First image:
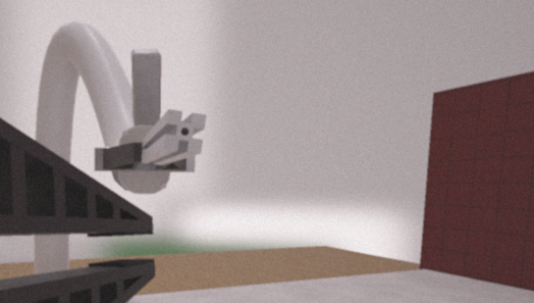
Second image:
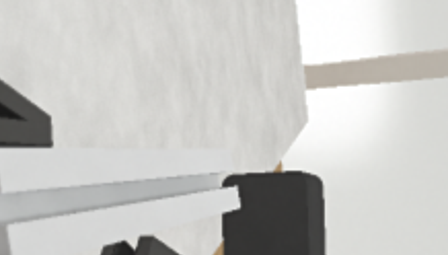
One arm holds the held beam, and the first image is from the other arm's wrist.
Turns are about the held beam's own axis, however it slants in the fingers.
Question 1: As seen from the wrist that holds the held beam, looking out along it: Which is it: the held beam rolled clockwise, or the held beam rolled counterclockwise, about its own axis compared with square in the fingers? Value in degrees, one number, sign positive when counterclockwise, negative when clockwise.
7

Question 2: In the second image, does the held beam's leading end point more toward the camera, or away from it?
Away

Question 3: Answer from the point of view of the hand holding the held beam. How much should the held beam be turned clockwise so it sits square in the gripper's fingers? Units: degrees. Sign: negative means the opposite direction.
7

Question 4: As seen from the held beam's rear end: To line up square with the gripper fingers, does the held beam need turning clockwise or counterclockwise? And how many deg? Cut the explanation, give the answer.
Clockwise, 7°
